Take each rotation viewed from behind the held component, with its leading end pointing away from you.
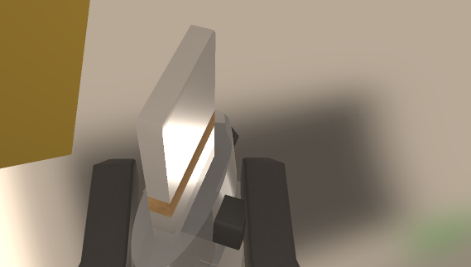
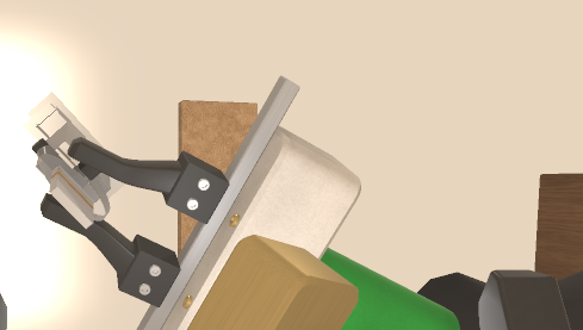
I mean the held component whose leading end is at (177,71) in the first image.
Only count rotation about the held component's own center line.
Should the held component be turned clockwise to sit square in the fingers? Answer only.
yes
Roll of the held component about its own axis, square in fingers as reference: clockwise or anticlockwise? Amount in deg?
21° anticlockwise
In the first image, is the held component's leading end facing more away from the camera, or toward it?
toward
